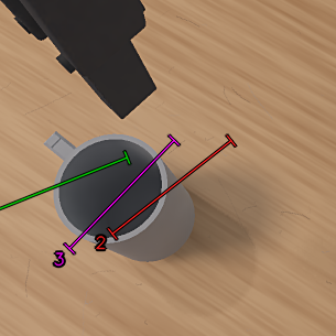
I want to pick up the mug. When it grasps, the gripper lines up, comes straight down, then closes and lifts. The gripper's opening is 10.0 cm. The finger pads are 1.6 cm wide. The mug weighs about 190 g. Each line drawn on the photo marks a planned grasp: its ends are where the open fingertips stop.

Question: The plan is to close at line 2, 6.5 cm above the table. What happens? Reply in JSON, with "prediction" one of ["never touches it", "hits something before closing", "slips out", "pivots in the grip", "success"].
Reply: {"prediction": "hits something before closing"}
